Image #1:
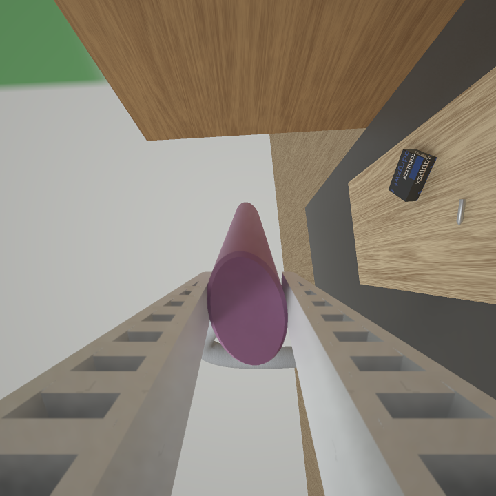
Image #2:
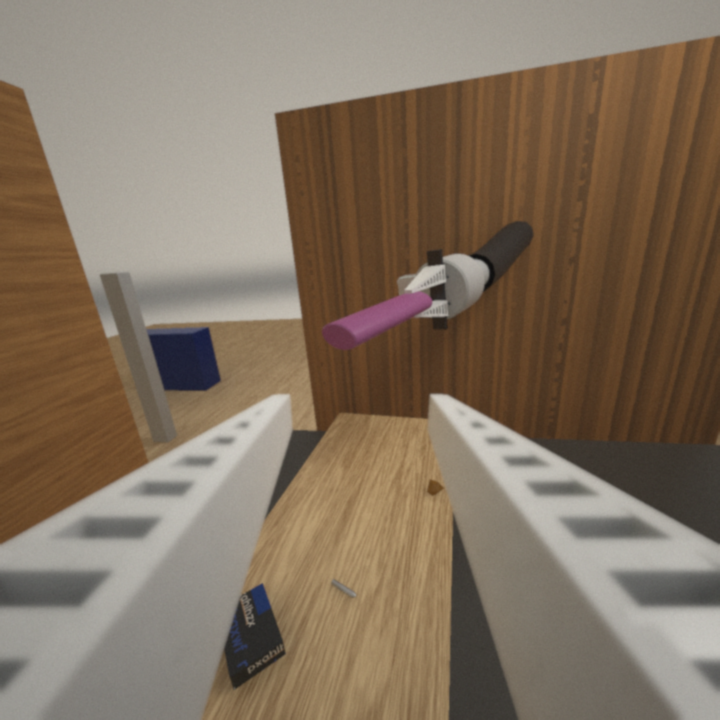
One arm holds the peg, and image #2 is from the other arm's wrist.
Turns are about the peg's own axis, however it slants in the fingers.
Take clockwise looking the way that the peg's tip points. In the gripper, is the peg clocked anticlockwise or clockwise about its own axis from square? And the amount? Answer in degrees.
anticlockwise, 10 degrees

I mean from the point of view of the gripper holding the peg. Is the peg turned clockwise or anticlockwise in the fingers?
anticlockwise

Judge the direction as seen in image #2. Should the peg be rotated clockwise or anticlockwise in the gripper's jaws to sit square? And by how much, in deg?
anticlockwise, 10 degrees
